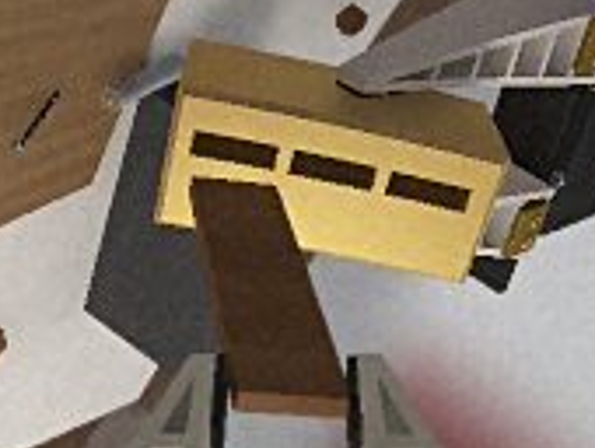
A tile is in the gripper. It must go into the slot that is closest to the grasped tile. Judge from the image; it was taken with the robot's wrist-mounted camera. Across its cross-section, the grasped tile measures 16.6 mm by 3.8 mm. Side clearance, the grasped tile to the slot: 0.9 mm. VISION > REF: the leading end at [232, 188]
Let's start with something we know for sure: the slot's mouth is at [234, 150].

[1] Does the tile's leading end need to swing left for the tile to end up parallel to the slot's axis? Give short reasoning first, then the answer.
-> Leading end at [232, 188]
50 mm back along its center line: [274, 336]
If it were straight, that would be at [217, 333]
The difference has a component of 56.4 px right
At about 6.61 px/mm, that's 56.4 / 6.61 = 8.5 mm
Its tail end leans asin(8.5 / 50) = 10° that way, so its leading end points left
=> no
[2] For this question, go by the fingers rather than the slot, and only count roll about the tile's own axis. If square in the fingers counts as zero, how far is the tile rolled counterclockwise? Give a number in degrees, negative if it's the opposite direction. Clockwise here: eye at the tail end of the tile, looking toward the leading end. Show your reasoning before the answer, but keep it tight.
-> Across its leading end, its midline runs from [190, 184] to [274, 193]
Square in the fingers, that would run from [189, 192] to [275, 185]
So it's rolled about 13° clockwise
=> -13
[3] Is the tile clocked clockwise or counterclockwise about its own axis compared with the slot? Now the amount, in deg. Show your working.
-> Across its leading end, its midline runs from [190, 184] to [274, 193]
Matched to the slot, that would run from [190, 183] to [274, 193]
So it's rolled about 0°
=> 0°
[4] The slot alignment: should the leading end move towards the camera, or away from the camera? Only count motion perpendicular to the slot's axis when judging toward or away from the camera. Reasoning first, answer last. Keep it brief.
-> Leading end at [232, 188], slot at [234, 150]
Gap along the axis ≈ 25.0 mm
Pushed straight in, it lands at [237, 138]
Its miss has a component of 12.6 px towards the camera
Scale that way ≈ 4.22 px/mm
Offset = 12.6 / 4.22 = 3.0 mm
=> away
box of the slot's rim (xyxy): [190, 130, 279, 170]
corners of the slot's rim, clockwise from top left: [194, 130], [279, 147], [273, 170], [190, 154]
